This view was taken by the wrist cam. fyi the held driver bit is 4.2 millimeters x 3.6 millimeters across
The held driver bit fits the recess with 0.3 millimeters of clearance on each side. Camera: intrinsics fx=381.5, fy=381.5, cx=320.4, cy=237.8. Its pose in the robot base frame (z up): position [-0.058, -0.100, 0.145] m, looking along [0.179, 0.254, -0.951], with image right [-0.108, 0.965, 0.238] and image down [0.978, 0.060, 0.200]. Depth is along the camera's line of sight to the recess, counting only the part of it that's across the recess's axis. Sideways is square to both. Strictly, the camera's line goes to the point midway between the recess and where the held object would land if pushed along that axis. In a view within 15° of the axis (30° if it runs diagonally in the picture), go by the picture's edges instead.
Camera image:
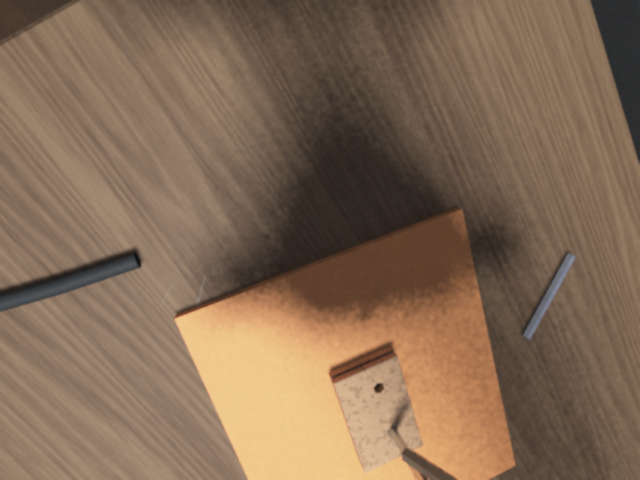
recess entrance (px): (379, 388)
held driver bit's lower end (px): (405, 453)
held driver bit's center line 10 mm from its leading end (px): (431, 471)
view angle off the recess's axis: 40 degrees
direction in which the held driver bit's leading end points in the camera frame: [-0.51, 0.01, 0.86]
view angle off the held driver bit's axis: 50 degrees
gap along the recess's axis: 43.7 mm
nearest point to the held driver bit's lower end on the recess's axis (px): (433, 470)
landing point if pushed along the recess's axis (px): (357, 374)
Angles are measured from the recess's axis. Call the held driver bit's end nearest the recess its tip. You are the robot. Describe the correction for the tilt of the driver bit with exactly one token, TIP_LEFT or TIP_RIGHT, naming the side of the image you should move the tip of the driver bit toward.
TIP_RIGHT
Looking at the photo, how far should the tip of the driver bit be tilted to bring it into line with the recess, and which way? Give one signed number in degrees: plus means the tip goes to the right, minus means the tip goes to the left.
21°
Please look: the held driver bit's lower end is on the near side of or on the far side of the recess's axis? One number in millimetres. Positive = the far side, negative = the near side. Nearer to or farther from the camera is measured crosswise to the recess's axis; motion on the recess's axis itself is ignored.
-11.7
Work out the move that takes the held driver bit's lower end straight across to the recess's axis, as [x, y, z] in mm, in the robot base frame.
[6.7, 10.6, 0.0]
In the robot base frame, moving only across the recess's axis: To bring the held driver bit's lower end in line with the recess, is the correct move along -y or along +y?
+y
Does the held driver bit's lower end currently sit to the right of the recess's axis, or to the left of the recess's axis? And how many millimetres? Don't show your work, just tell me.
4.5 mm left
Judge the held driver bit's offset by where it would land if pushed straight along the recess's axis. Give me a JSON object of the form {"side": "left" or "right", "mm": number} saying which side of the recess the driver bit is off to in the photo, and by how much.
{"side": "left", "mm": 4.5}
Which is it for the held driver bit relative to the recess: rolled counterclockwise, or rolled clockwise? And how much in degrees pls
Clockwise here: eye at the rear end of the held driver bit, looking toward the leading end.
Hard to tell from this view: somewhere between 21 degrees clockwise and 8 degrees counterclockwise. A closer look or another angle would help.
